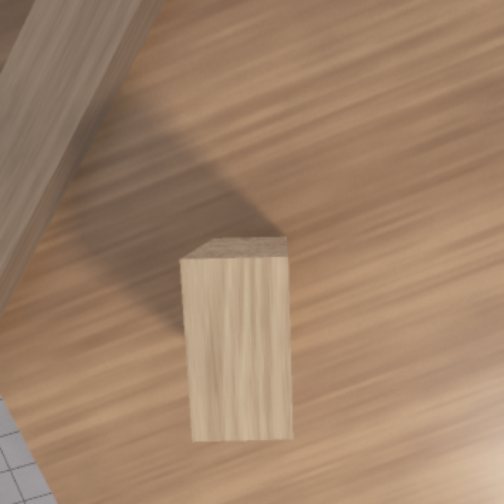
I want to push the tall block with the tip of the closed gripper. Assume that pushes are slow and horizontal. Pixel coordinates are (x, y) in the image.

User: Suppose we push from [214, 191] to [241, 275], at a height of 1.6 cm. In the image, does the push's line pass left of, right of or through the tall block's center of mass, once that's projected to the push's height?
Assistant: Through it

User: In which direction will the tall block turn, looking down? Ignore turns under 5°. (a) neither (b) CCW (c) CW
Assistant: a
